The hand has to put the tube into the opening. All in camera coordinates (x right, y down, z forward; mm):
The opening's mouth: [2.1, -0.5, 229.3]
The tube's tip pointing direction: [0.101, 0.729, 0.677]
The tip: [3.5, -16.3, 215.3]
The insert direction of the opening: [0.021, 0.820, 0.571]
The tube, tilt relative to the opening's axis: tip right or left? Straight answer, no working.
right

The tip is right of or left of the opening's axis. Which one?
right

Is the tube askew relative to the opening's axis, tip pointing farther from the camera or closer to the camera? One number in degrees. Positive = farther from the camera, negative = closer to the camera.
+8

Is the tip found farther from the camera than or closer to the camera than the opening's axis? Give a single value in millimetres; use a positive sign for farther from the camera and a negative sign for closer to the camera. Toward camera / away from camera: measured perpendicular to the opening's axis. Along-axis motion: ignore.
-2.5
